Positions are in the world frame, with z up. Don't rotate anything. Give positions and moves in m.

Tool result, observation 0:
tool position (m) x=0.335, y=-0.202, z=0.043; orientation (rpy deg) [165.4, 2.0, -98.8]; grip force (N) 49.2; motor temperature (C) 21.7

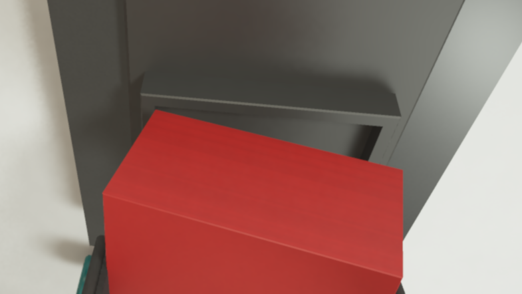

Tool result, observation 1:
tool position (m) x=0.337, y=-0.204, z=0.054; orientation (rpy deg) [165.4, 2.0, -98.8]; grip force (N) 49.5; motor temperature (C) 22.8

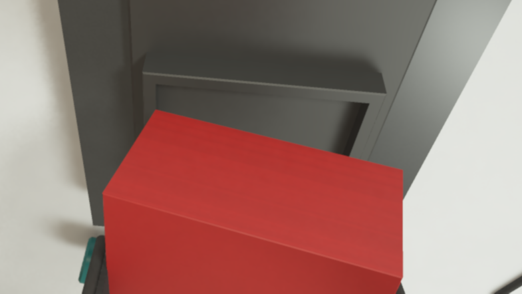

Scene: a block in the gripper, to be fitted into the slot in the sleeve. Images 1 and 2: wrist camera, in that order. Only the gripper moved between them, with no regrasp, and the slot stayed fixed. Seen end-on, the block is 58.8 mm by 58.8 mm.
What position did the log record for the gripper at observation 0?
x=0.335, y=-0.202, z=0.043
